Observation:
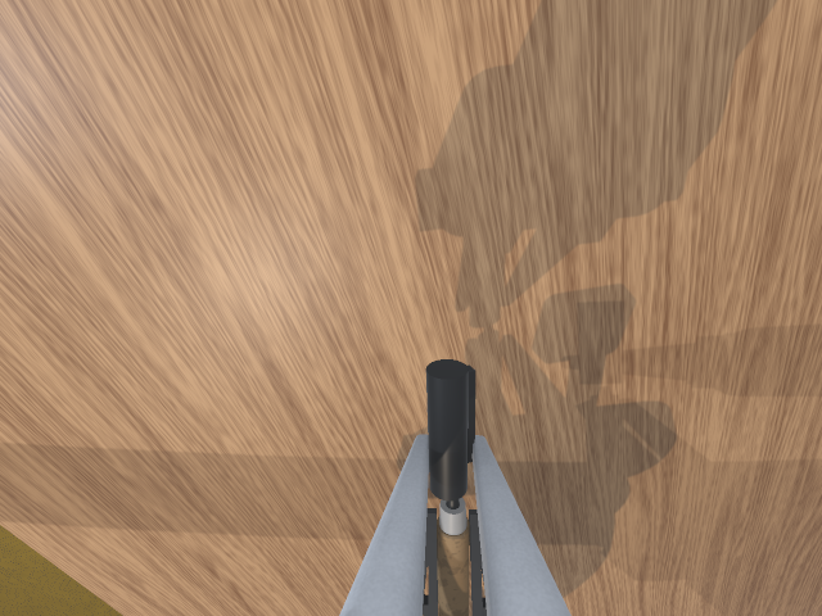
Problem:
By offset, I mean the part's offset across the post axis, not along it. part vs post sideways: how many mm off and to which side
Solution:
1.4 mm, left
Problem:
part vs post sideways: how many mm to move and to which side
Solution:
1.4 mm, right
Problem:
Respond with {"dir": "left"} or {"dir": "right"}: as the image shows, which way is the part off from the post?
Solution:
{"dir": "left"}
